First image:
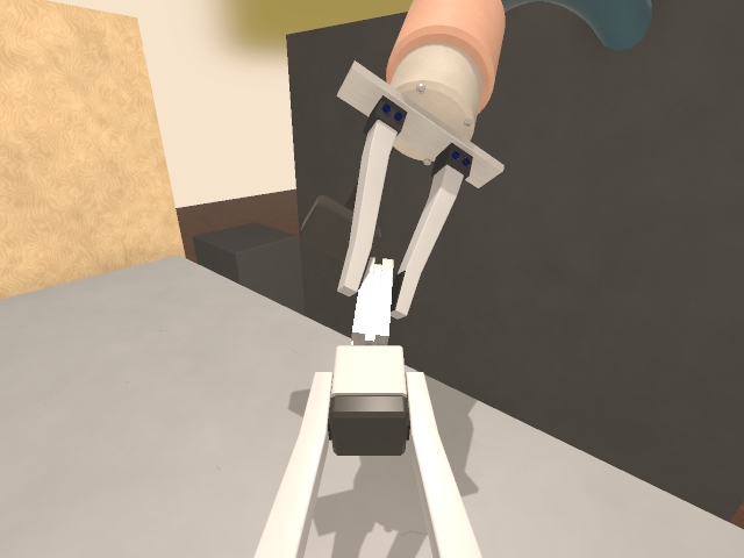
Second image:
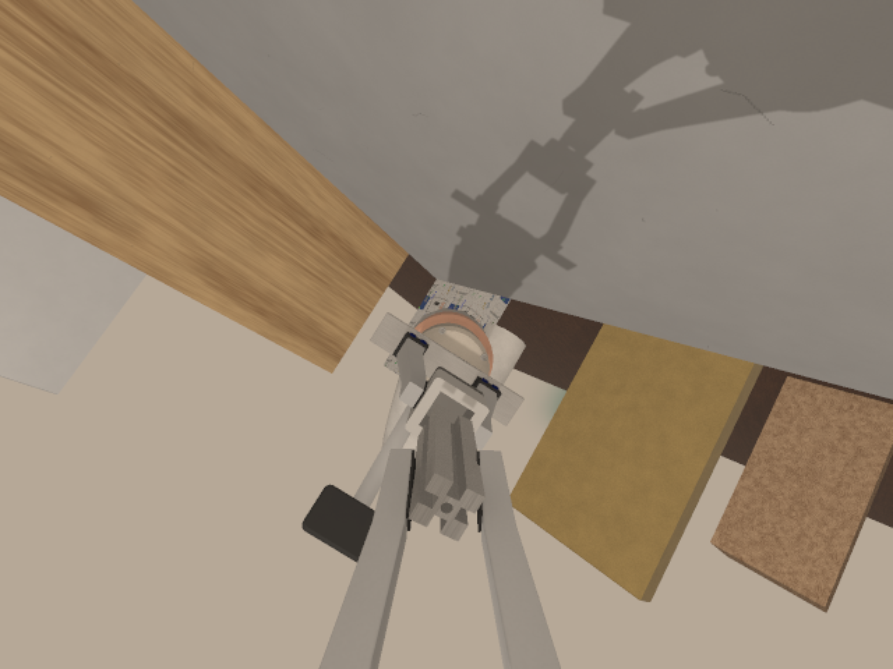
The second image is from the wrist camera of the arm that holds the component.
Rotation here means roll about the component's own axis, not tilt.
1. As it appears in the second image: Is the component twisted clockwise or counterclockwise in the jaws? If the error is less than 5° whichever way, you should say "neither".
clockwise
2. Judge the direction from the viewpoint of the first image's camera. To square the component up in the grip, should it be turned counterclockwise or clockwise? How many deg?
clockwise, 27.3°
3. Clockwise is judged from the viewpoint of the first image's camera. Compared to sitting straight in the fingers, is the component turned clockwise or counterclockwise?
counterclockwise
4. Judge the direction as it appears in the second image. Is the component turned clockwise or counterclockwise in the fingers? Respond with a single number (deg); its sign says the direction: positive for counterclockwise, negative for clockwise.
-27.3
